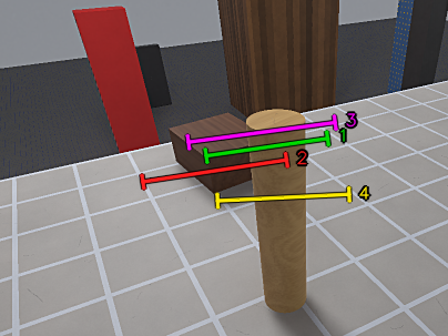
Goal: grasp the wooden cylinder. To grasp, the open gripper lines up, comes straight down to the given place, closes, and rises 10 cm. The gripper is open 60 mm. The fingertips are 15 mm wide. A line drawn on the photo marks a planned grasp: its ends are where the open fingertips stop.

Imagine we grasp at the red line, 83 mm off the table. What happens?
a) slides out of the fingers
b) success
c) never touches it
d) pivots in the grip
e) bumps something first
e
